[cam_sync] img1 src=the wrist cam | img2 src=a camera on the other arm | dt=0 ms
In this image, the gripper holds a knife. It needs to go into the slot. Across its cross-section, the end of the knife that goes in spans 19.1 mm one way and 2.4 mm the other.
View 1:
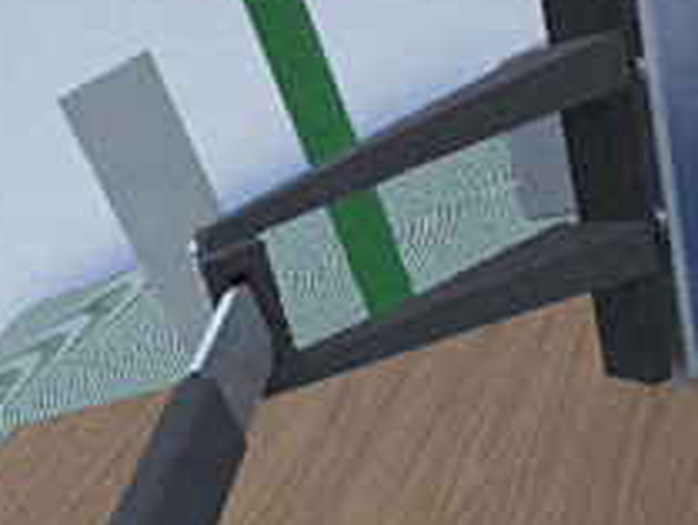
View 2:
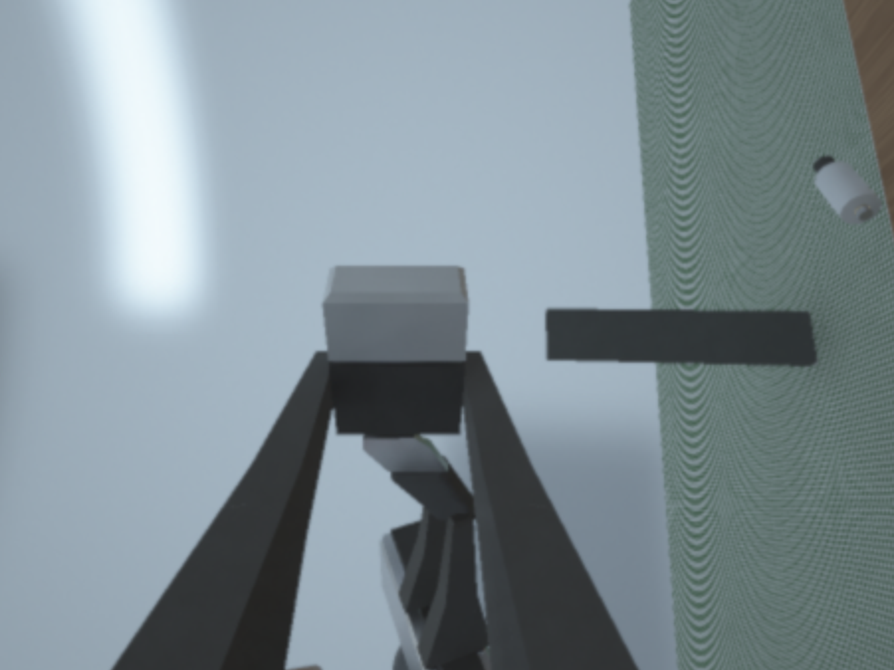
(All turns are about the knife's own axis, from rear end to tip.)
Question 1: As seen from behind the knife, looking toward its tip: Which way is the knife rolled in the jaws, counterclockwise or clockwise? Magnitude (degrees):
Counterclockwise, 28°
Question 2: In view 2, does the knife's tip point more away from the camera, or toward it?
Toward
